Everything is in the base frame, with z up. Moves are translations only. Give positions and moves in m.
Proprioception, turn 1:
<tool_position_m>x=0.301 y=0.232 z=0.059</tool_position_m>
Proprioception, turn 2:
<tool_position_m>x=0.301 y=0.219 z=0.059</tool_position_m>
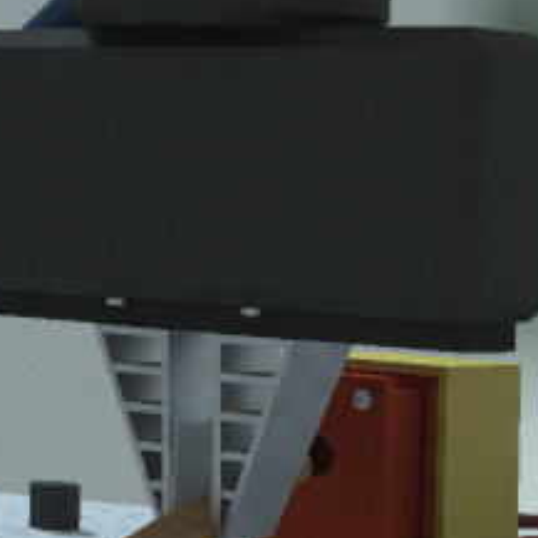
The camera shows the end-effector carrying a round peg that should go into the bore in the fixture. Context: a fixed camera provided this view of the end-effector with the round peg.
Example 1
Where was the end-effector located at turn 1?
x=0.301 y=0.232 z=0.059

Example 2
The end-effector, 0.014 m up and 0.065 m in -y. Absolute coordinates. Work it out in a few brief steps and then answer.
Now at x=0.301 y=0.219 z=0.059
Move by x=0.000 y=-0.065 z=0.014
x: 0.301 + 0.000 = 0.301
y: 0.219 - 0.065 = 0.154
z: 0.059 + 0.014 = 0.073
=> x=0.301 y=0.154 z=0.073
